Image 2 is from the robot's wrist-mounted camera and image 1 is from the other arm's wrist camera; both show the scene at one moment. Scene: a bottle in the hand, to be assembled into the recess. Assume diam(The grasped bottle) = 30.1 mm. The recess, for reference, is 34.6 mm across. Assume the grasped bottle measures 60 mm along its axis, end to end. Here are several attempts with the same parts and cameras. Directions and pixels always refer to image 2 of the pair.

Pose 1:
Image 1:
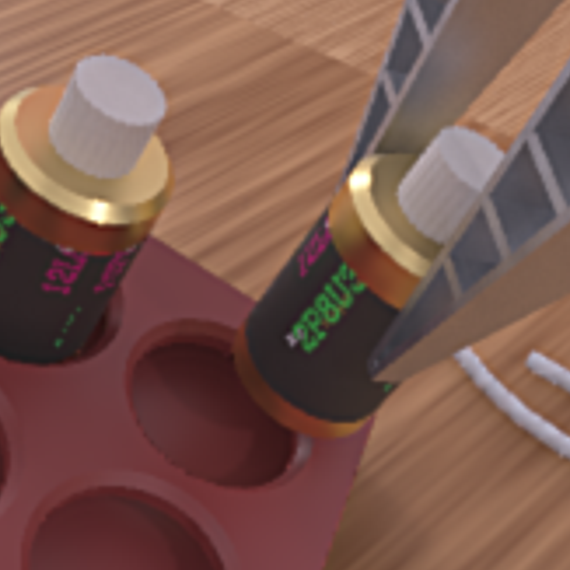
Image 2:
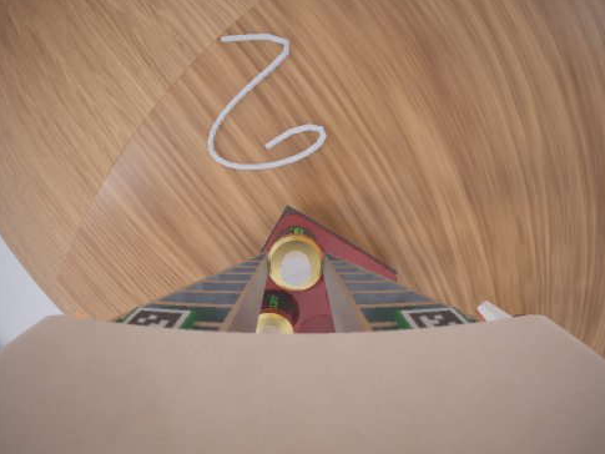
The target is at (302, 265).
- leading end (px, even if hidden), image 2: (295, 246)
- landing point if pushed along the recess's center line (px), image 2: (295, 244)
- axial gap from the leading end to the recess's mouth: 4.4 mm

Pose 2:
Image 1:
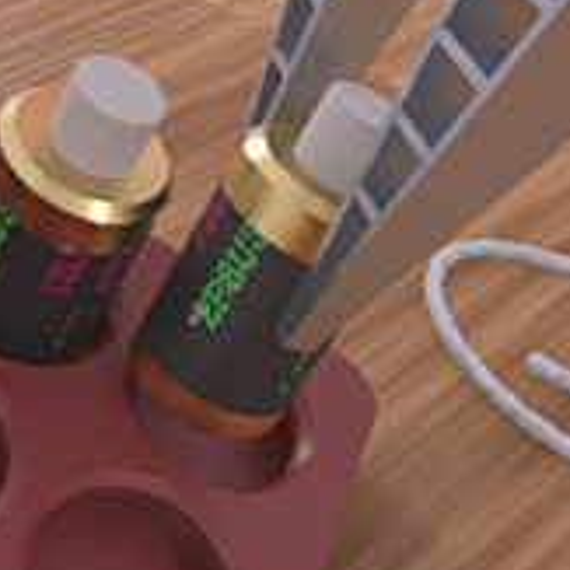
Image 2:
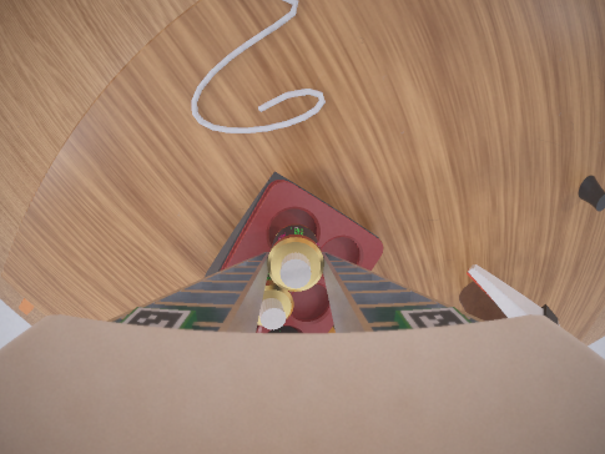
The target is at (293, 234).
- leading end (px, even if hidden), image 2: (295, 244)
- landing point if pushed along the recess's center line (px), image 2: (294, 242)
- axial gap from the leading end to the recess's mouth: 4.5 mm

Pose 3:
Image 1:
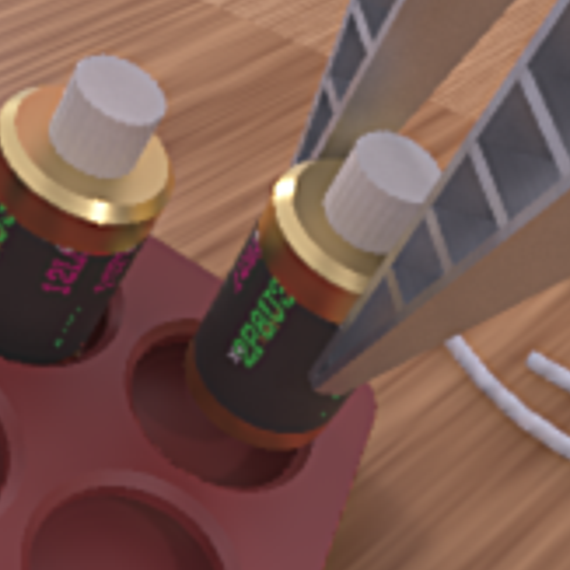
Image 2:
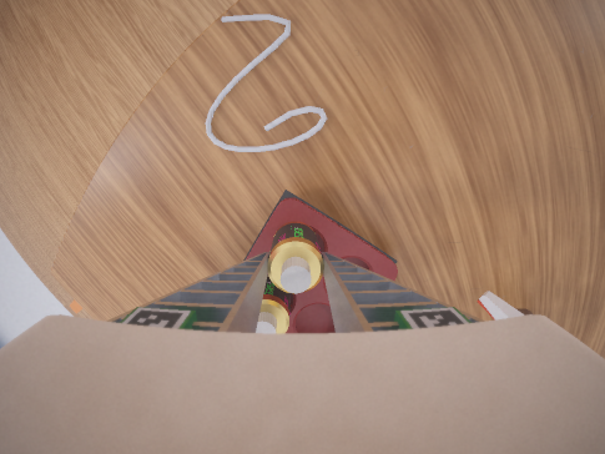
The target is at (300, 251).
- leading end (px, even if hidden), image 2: (295, 241)
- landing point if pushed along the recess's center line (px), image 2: (295, 241)
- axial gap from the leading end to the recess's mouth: 1.3 mm
